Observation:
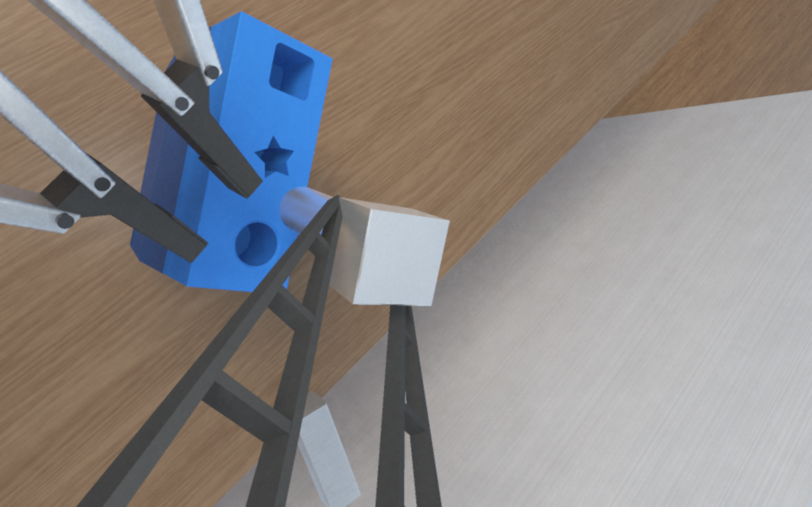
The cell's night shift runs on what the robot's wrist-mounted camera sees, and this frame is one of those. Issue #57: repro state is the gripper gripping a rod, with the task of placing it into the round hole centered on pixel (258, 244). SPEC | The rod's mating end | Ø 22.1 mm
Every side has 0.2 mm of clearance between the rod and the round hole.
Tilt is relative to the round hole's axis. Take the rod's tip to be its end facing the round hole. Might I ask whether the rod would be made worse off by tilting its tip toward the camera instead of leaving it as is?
No

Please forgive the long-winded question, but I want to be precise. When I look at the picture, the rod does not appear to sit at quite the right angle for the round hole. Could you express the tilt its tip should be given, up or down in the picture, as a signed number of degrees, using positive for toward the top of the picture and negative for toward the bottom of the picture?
-7.7°

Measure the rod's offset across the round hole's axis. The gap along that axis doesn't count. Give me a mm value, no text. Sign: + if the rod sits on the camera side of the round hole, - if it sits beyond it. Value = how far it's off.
-8.2

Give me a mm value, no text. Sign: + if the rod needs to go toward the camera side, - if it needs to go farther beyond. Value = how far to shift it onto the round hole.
8.2

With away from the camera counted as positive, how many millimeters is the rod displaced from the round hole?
8.2 mm

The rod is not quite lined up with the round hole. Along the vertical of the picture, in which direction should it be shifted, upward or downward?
Downward

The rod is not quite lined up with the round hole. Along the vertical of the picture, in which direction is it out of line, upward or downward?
Upward
